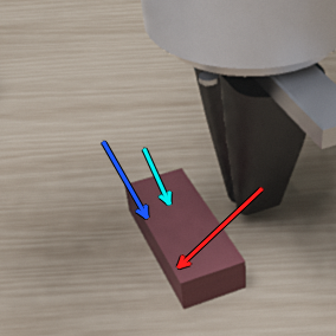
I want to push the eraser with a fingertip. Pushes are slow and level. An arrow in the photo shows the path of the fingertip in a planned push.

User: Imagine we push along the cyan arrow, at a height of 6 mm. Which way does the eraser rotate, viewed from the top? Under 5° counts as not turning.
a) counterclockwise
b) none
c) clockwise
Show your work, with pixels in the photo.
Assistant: The push goes from (144, 149) to (168, 203).
In the photo, it goes mostly down.
The center of mass is at (182, 233).
The push's line passes through the center of mass.
Pushing down, through the center of mass, slides it with almost no turn.
Answer: b
